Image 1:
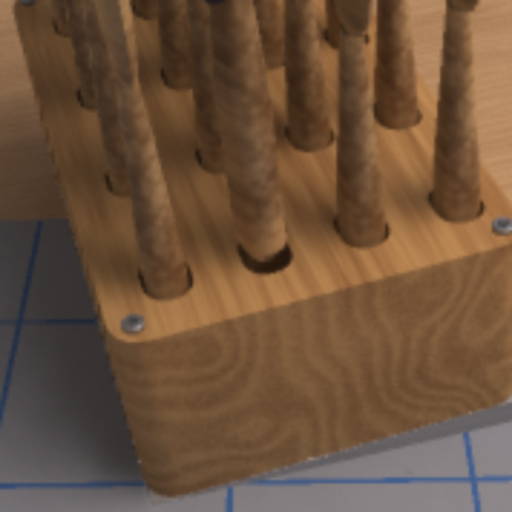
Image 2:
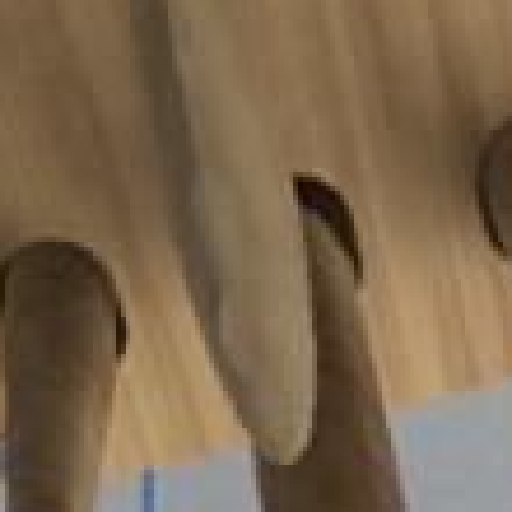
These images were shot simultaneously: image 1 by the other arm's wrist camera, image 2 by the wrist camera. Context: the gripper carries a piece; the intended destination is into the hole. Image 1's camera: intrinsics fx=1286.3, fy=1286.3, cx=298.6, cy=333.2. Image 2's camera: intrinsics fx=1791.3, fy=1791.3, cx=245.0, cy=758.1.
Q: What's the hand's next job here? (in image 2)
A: Turn the piece 18 degrees clockwise, as seen from its back end. Then guide it straight in.
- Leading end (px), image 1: (261, 250)
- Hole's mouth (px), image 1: (264, 252)
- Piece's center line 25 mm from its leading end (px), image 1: (250, 161)
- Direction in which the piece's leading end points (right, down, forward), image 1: [0.07, 0.71, 0.70]
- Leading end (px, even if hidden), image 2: (290, 251)
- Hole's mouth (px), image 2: (297, 254)
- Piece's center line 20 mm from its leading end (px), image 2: (307, 352)
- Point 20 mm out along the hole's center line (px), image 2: (314, 354)
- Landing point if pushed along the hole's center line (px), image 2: (290, 251)
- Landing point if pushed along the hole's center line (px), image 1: (261, 251)
